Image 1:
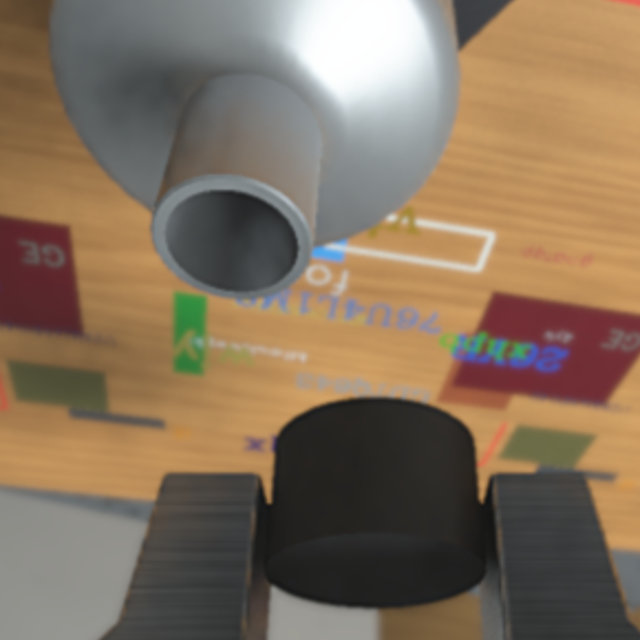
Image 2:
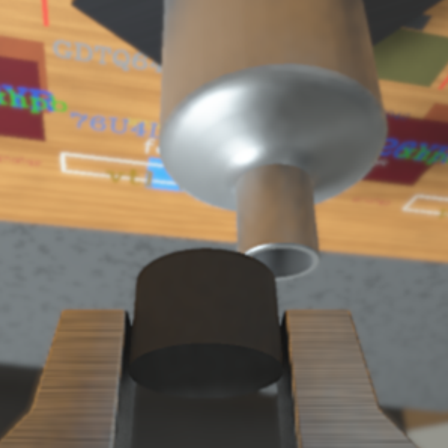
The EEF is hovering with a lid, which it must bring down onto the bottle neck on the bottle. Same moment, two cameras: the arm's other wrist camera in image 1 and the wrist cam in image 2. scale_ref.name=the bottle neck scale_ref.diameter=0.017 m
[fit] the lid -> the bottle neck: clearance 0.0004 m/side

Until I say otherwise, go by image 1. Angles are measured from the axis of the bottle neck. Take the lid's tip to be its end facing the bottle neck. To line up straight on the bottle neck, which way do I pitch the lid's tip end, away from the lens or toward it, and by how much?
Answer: Away from the lens, 6°
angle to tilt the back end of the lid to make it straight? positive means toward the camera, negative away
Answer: +6°
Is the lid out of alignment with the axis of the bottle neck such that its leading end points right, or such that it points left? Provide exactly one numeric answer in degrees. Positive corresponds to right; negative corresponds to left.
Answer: -1
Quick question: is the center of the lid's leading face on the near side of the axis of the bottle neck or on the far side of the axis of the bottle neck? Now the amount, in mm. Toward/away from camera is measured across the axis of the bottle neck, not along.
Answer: far side, 16.8 mm
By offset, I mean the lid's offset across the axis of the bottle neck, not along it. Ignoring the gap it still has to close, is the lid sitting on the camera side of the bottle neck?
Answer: No
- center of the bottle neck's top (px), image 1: x=232, y=244
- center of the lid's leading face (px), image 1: x=375, y=448
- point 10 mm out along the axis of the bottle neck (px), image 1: x=220, y=312
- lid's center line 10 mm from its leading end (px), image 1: x=375, y=530
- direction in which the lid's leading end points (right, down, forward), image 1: [0.00, -0.84, 0.54]
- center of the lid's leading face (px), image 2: x=205, y=285
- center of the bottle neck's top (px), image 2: x=278, y=263
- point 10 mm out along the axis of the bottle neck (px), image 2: x=282, y=309
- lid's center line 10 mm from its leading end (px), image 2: x=205, y=342
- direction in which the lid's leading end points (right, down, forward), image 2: [0.00, -0.84, 0.54]
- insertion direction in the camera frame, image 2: [0.00, -0.89, 0.45]
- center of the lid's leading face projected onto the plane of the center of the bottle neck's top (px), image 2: x=205, y=216
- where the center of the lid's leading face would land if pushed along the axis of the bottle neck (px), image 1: x=375, y=361
